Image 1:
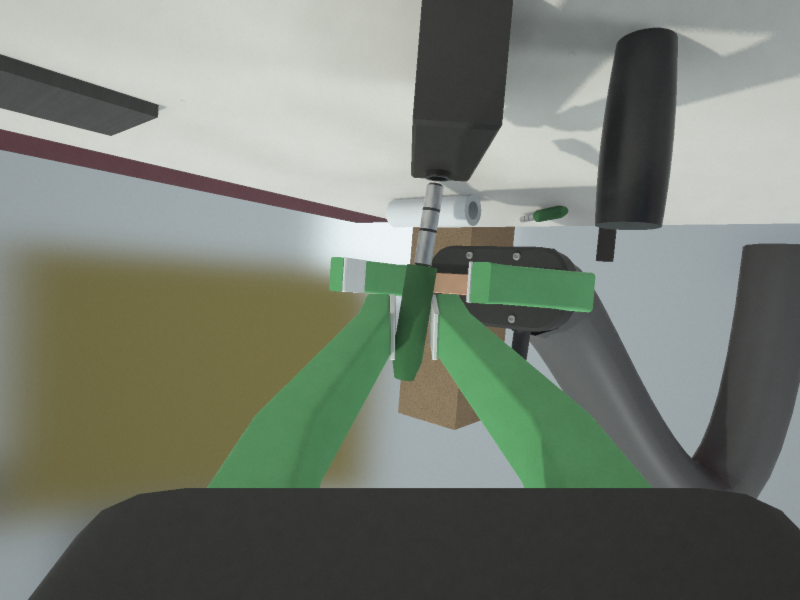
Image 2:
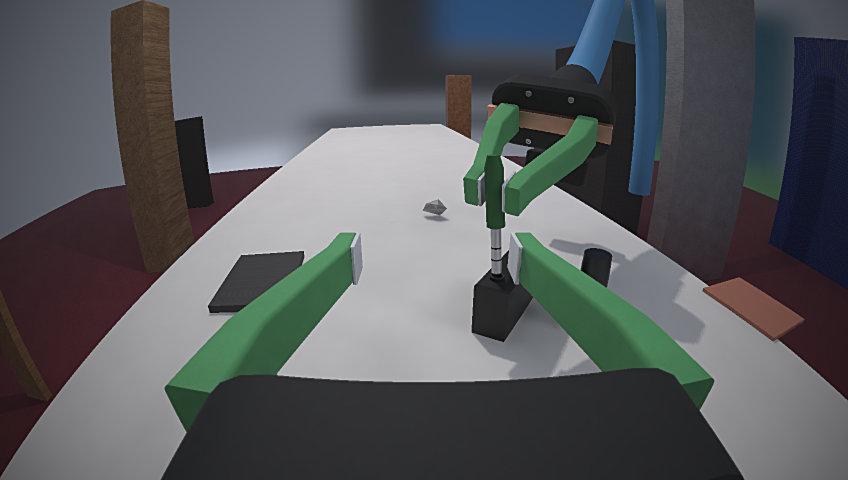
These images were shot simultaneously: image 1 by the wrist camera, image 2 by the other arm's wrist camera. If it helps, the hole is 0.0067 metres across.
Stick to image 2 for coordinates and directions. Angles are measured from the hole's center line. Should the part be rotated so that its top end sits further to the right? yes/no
yes
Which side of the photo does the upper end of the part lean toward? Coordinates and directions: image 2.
The left.
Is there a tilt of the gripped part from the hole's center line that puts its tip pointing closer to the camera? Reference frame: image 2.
Yes
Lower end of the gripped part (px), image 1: x=435, y=184
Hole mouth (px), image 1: x=437, y=178
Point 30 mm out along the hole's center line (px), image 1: x=430, y=262
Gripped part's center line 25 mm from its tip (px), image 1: x=424, y=252
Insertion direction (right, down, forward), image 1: [0.08, -1.00, -0.05]
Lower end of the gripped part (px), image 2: x=496, y=272
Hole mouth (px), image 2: x=497, y=275
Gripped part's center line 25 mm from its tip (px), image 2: x=496, y=234
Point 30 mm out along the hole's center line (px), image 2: x=500, y=229
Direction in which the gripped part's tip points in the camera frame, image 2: [0.08, 0.94, 0.33]
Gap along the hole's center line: 2 mm
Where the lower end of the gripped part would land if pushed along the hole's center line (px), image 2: x=496, y=275
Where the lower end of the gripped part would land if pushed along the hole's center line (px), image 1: x=436, y=178
